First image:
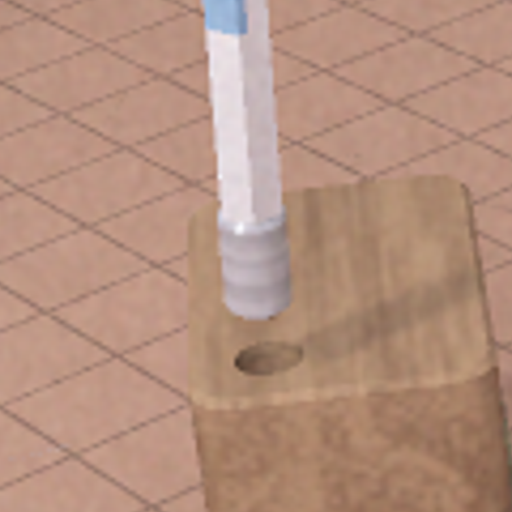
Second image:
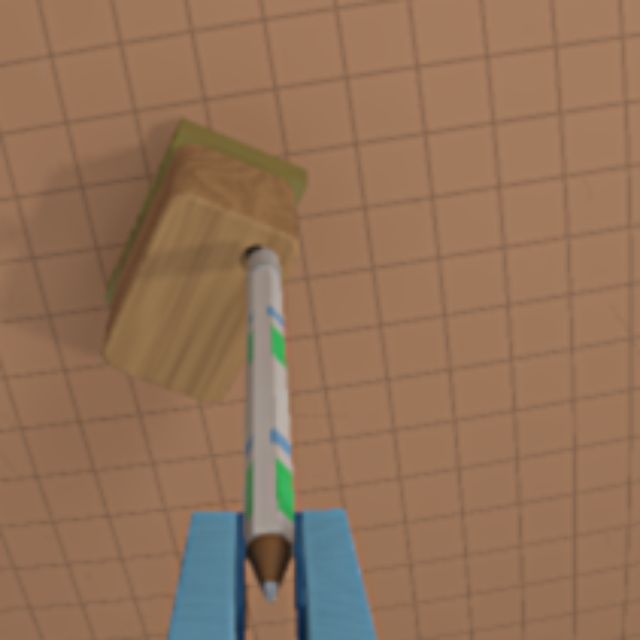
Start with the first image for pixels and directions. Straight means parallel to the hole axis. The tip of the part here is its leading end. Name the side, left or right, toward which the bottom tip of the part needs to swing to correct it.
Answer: right

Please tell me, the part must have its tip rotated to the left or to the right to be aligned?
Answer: To the right.

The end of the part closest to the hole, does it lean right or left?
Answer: It leans left.

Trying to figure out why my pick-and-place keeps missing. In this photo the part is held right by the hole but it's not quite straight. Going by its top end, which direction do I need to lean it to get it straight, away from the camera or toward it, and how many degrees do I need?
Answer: Away from the camera, 7°

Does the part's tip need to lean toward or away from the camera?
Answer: It needs to lean toward the camera.

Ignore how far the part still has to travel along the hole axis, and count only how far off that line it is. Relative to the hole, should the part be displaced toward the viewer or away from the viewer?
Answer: Away from the viewer

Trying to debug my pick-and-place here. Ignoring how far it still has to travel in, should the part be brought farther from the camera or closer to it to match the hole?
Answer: Farther

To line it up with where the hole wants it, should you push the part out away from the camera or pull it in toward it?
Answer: Push out
